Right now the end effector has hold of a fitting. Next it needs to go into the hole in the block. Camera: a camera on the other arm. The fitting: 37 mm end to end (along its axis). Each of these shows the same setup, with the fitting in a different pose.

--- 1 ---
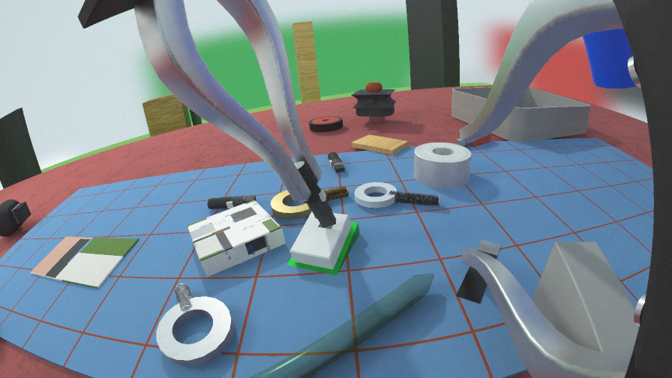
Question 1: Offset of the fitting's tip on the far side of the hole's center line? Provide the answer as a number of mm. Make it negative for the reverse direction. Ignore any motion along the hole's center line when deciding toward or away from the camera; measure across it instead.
-2
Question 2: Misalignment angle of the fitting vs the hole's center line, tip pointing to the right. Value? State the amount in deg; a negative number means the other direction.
13
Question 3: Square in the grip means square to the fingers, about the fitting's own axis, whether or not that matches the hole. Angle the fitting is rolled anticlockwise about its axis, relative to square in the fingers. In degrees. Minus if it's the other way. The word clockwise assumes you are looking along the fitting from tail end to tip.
19
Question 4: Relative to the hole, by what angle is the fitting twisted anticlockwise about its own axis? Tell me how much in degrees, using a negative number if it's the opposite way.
19
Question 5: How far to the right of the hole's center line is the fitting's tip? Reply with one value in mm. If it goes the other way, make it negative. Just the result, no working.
2
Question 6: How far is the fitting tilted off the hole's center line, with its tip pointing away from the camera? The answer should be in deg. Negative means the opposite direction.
-9
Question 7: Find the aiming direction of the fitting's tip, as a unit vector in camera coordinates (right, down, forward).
[0.41, 0.76, 0.51]

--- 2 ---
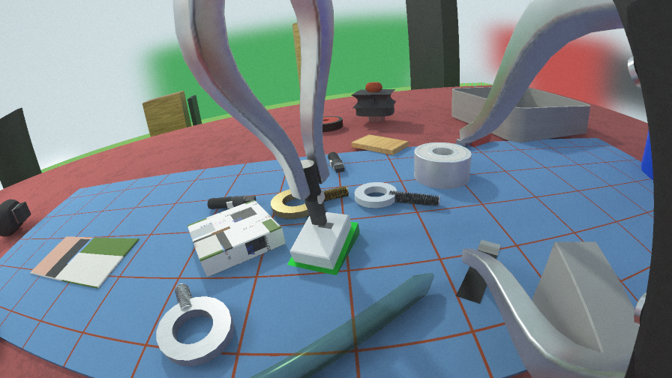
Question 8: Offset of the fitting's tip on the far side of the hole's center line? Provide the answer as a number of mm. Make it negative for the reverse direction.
3
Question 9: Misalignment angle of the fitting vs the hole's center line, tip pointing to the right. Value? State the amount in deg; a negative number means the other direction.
-2
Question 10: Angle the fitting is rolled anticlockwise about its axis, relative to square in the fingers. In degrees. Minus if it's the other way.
19
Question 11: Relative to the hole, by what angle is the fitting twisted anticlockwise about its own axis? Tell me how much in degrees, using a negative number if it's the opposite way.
1
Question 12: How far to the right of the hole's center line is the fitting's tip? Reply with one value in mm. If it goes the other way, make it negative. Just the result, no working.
-3
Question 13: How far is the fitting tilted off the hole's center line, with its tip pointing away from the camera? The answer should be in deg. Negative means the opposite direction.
-3
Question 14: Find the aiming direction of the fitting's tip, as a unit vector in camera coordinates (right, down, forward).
[0.15, 0.79, 0.59]

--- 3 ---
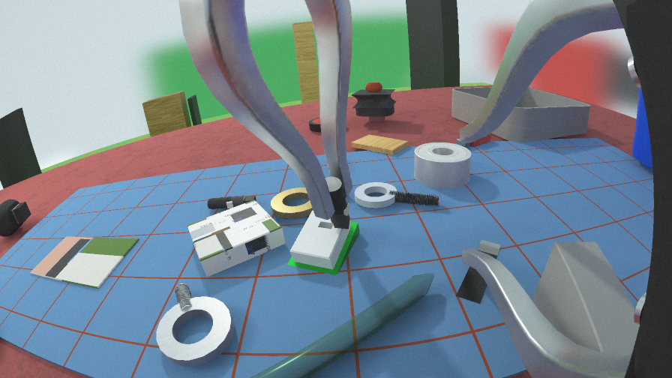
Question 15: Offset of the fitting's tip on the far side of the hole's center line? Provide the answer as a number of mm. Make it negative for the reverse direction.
-4
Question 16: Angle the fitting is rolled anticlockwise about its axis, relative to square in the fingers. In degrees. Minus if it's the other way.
19
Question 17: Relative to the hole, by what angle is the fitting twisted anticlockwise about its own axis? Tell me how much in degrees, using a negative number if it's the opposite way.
7
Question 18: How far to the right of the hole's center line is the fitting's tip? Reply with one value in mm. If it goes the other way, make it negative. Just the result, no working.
8
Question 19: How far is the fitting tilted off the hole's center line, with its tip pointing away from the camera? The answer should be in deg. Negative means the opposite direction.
16
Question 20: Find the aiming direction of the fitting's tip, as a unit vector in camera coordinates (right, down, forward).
[0.14, 0.55, 0.82]

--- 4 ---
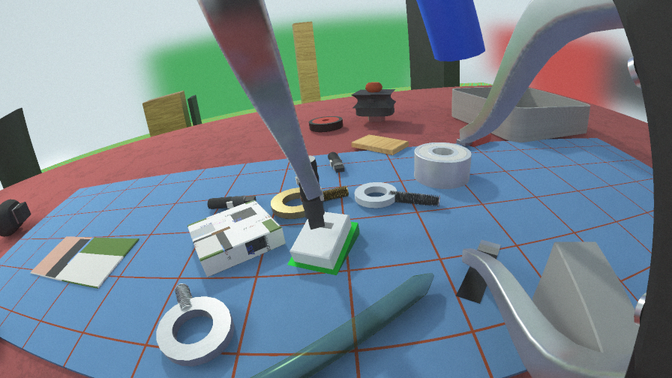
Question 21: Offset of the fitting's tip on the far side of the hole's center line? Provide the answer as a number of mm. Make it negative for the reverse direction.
-6
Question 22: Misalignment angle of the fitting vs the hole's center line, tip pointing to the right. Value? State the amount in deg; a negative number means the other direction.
-5
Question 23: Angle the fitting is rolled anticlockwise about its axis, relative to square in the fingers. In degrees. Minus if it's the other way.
-1
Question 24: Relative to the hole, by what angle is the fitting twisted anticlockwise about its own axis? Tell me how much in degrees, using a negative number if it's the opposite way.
36
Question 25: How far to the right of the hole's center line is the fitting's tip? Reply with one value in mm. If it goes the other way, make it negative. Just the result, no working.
-4
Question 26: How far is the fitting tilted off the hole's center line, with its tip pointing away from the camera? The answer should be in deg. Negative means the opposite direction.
-5
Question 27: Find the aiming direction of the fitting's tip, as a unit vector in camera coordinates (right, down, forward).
[0.11, 0.82, 0.56]

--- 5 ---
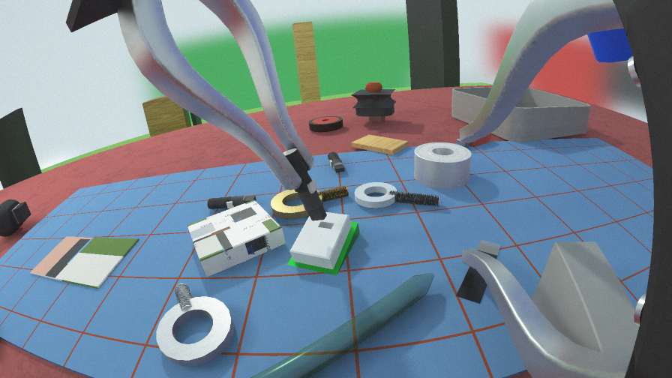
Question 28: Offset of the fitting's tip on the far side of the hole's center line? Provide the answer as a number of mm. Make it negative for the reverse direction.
-3
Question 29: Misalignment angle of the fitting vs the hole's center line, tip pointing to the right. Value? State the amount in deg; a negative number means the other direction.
8
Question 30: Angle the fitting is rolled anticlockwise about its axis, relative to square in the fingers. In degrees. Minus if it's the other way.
1
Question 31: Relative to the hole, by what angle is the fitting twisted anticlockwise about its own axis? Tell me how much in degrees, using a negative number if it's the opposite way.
0
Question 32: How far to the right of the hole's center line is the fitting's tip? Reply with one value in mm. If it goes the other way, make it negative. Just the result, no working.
-2
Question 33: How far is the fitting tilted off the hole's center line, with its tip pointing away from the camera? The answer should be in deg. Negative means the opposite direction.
-16
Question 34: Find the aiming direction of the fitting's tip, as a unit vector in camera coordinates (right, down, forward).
[0.36, 0.84, 0.41]

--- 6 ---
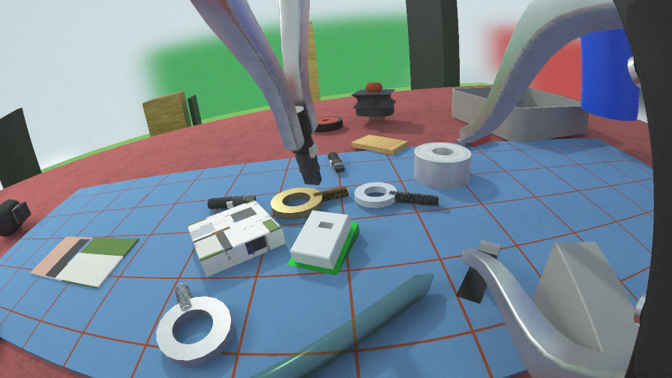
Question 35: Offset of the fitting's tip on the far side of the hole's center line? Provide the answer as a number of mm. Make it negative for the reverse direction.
0
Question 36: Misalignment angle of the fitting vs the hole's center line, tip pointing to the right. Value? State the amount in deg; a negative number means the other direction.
0
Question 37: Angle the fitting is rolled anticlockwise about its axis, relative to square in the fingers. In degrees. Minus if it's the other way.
0
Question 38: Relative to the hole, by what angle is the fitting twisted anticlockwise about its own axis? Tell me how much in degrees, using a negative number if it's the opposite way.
0
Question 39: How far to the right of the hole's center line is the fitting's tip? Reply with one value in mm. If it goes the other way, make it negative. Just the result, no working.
0
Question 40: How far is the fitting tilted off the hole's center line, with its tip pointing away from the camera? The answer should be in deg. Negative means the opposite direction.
0
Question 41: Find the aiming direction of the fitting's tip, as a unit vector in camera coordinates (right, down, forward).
[0.18, 0.75, 0.63]

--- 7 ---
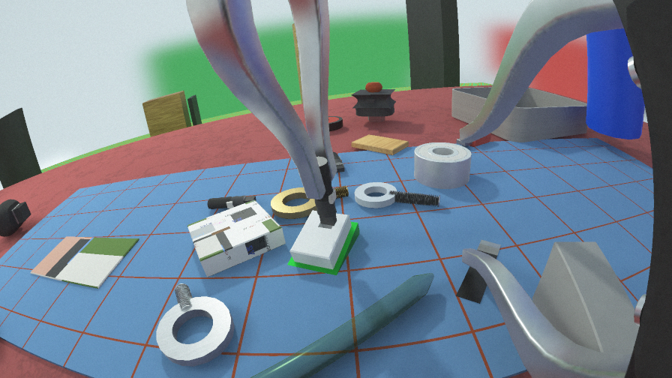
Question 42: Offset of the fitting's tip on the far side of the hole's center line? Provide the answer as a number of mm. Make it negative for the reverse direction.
-4
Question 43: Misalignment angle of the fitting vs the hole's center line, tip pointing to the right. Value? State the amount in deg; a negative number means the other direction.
-3
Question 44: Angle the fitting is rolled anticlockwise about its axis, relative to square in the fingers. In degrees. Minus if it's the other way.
0
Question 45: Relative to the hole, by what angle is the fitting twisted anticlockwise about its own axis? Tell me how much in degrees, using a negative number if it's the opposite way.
-1
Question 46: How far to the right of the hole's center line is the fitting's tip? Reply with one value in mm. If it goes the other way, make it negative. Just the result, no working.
2
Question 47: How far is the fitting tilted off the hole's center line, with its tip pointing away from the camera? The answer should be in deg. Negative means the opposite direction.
1
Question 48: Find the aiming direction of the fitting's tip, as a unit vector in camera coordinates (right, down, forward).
[0.12, 0.76, 0.64]
